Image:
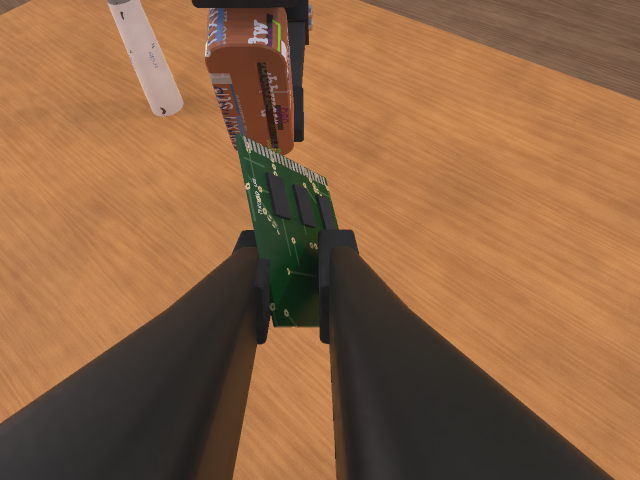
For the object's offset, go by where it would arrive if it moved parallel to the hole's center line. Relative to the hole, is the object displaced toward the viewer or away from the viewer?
Away from the viewer

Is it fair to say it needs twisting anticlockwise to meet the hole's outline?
No

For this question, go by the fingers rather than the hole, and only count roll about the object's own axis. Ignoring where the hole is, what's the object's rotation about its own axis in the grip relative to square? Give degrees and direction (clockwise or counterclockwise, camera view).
31° counterclockwise

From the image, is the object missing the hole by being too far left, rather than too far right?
No

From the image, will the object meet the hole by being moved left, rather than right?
Yes

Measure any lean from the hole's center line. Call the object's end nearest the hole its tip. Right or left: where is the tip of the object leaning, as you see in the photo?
left
